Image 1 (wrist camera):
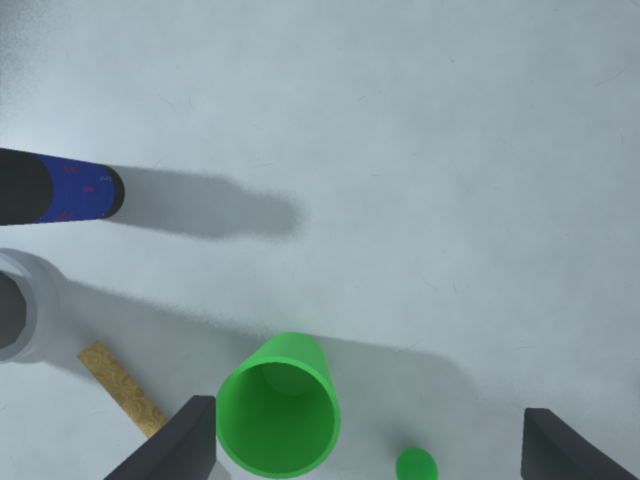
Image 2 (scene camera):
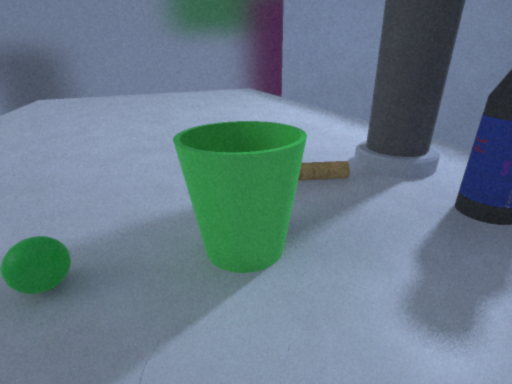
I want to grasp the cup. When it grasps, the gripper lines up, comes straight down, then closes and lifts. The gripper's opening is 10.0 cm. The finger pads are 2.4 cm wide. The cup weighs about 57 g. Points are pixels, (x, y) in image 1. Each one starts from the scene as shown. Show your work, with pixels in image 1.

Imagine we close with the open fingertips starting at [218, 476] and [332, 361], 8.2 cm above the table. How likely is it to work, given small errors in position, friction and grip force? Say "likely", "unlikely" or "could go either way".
Way in: clear.
Between the pads: nothing. They close 0.2 cm short of it.
Answer: unlikely

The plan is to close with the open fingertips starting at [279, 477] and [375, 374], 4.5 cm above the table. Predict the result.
Way in: clear.
The fingers overlap it by 3.4 cm from their tips.
They meet a corner or a slope.
That's too steep for friction to hold.
Answer: It slips out as the fingers close.

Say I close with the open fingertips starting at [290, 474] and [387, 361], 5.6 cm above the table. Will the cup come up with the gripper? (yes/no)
Way in: clear.
The fingers overlap it by 2.3 cm from their tips.
They meet a corner or a slope.
That's too steep for friction to hold.
Answer: no

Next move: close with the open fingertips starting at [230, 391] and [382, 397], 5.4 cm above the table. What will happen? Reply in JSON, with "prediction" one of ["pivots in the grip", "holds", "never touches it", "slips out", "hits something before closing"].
Way in: a finger hits the cup at [217, 430].
Answer: {"prediction": "hits something before closing"}

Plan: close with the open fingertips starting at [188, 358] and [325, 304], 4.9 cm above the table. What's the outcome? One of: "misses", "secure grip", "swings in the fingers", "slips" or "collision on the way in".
Way in: clear.
The fingers overlap it by 3.1 cm from their tips.
They meet a corner or a slope.
That's too steep for friction to hold.
Answer: slips

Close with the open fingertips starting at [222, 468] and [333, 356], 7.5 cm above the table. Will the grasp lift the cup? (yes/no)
Way in: clear.
The fingers overlap it by 0.4 cm from their tips.
Width at the pads: 7.5 cm
Once gripped, the pads press on it head-on.
Weight: about 57 g
Center of mass: [286, 386], 0.4 cm horizontally from the middle of where it's gripped
The pads can hold that.
Answer: yes

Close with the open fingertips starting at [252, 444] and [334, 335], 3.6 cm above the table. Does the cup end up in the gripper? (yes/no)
Way in: clear.
The fingers overlap it by 4.4 cm from their tips.
Width at the pads: 7.0 cm
Once gripped, the pads press on it about 5° from head-on.
Weight: about 57 g
Center of mass: [286, 386], 0.7 cm horizontally from the middle of where it's gripped
The pads can hold that.
Answer: yes

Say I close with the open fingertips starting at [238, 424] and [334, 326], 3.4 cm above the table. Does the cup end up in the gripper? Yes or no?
Way in: clear.
The fingers overlap it by 4.5 cm from their tips.
Width at the pads: 6.9 cm
Once gripped, the pads press on it about 5° from head-on.
Weight: about 57 g
Center of mass: [286, 386], 0.5 cm horizontally from the middle of where it's gripped
The pads can hold that.
Answer: Yes
